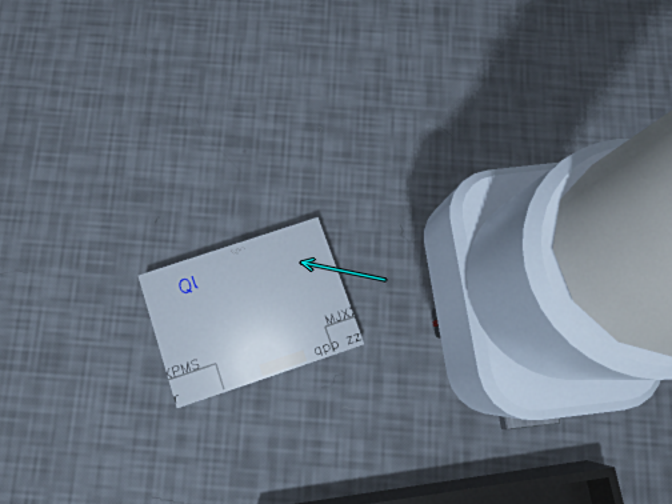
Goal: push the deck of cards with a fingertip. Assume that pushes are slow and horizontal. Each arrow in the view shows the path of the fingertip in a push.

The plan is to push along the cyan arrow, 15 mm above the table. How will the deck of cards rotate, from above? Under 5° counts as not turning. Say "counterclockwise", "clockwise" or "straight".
counterclockwise

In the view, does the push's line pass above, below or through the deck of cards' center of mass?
Above it

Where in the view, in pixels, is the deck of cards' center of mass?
(250, 311)

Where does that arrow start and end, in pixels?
From (385, 279) to (302, 262)
